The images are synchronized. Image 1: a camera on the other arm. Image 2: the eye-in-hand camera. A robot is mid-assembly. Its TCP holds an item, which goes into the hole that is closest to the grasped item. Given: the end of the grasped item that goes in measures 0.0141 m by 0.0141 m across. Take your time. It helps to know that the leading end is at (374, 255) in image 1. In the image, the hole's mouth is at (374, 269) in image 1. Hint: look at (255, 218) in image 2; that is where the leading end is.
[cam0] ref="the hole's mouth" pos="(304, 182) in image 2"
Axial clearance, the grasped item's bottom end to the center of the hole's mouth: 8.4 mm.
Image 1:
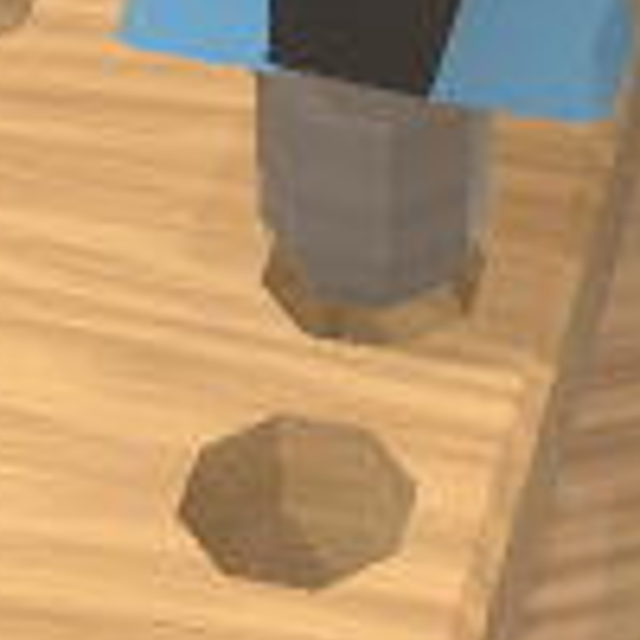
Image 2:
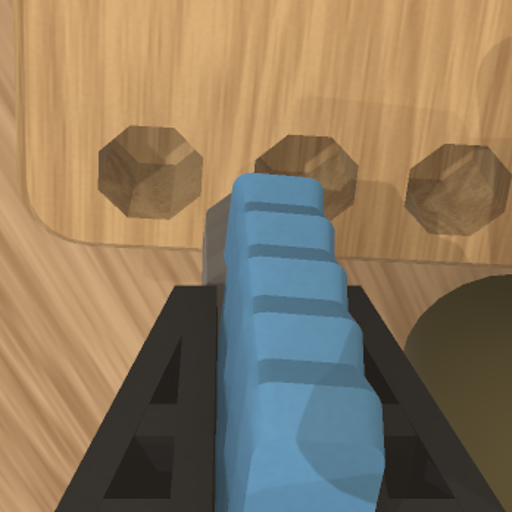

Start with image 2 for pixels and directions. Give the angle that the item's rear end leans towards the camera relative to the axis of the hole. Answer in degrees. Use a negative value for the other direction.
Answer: +0.7
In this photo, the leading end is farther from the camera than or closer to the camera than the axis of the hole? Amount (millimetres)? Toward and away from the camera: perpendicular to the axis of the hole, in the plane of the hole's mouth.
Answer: 0 mm
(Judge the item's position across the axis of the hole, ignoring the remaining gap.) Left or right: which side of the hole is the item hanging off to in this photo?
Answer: left
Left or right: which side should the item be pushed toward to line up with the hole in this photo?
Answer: right
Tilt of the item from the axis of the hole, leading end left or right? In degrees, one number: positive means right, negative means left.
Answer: -1.3
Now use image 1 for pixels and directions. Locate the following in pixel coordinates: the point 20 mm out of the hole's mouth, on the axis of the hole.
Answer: (378, 40)
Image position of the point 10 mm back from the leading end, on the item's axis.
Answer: (374, 135)
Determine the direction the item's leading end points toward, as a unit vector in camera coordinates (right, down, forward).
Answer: [0.04, 0.59, 0.81]
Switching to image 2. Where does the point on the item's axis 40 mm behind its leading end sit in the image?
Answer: (277, 430)
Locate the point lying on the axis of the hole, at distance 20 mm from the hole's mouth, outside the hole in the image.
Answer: (318, 258)
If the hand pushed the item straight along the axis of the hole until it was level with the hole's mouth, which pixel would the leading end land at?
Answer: (253, 189)
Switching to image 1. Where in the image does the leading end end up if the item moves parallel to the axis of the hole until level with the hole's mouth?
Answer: (372, 346)
